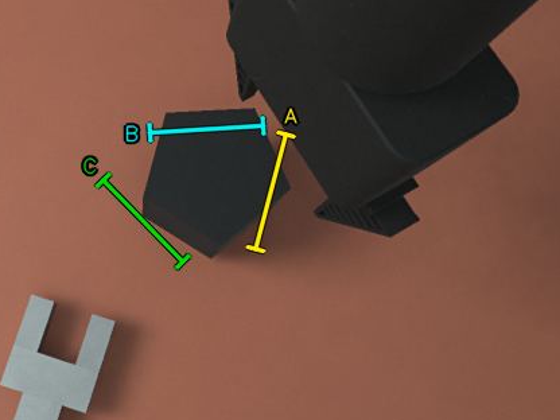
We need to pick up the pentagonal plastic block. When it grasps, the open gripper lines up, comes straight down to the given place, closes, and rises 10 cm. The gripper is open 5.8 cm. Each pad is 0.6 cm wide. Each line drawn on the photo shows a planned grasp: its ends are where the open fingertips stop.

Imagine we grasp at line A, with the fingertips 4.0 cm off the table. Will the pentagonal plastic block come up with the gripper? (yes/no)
no
